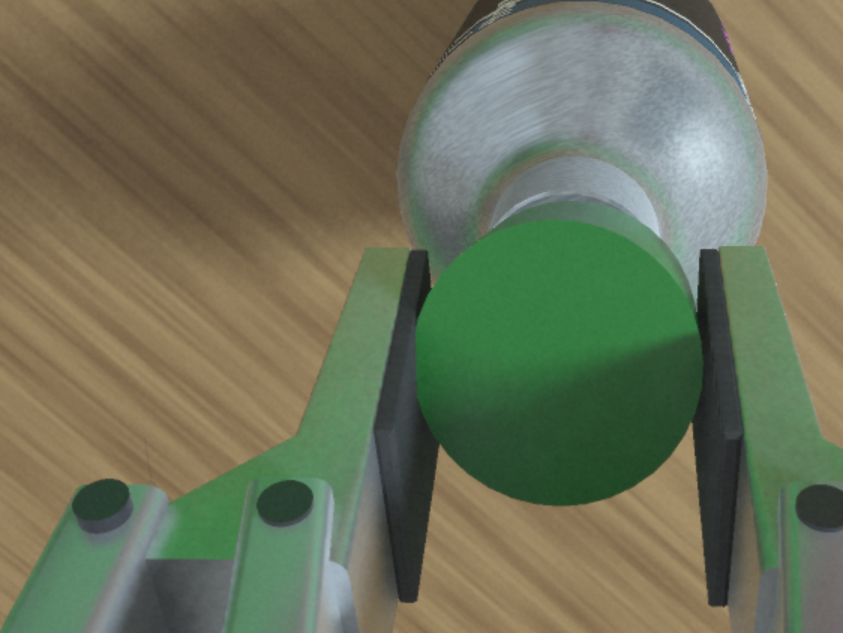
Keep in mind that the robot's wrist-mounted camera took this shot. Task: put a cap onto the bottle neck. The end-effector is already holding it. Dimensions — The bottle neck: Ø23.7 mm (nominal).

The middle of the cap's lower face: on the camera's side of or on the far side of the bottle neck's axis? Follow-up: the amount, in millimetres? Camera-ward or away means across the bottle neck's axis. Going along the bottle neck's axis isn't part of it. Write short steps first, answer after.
Leading end at (571,324), bottle neck at (569,276)
Gap along the axis ≈ 18.6 mm
Pushed straight on, it lands at (578,262)
Its miss has a component of 14.6 px towards the camera
Scale that way ≈ 7.09 px/mm
Offset = 14.6 / 7.09 = 2.1 mm
So: camera's side, 2.1 mm

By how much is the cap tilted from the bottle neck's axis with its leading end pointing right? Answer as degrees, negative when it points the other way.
+3

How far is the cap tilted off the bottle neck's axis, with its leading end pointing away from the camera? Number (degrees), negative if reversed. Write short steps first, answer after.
If it were straight, the cap would be seen about 25° from end-on
It's seen about 11° from end-on
Its back end leans 25 - 11 = 14° towards the camera, so its leading end points away from the camera
So: +14
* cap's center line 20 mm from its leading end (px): (557,361)
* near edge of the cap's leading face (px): (587,201)
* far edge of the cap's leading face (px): (556,443)
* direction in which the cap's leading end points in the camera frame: [0.11, -0.11, 0.99]
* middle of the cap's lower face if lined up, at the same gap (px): (562,339)
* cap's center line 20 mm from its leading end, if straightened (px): (562,409)
